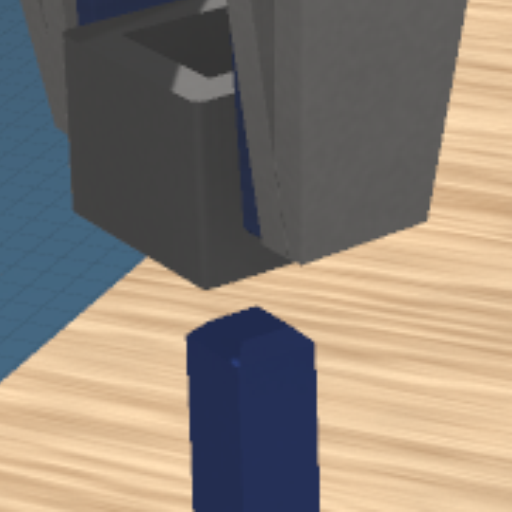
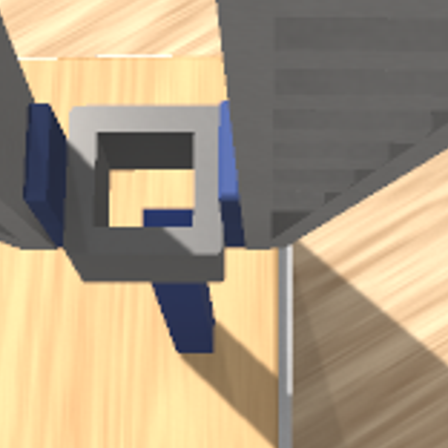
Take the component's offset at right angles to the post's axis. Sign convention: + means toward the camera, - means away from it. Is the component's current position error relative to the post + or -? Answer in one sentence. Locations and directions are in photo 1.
The error is -.
